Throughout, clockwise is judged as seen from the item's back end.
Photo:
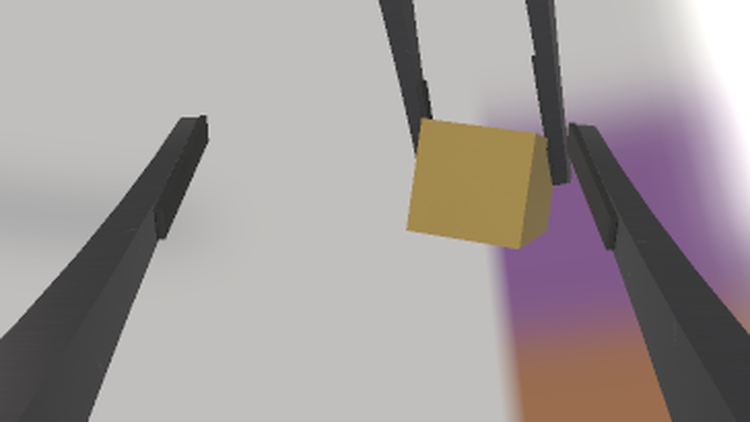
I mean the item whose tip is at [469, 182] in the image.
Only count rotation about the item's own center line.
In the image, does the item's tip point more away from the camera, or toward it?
Toward
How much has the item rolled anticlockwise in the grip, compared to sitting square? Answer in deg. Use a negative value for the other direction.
17
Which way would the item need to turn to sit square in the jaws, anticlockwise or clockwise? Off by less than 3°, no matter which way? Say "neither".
Clockwise
